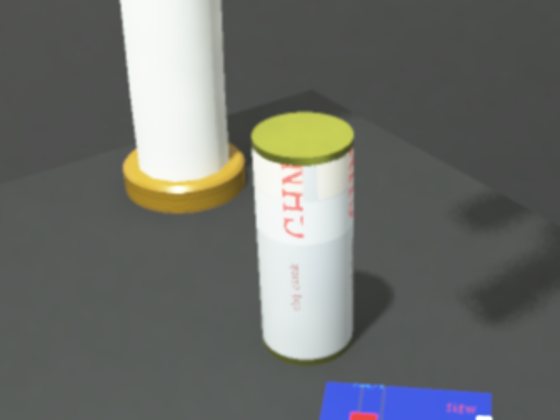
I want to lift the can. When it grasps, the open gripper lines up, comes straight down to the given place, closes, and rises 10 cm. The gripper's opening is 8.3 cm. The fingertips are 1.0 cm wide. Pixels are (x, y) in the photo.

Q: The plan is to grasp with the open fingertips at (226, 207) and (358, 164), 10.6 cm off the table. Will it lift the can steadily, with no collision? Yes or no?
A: Yes
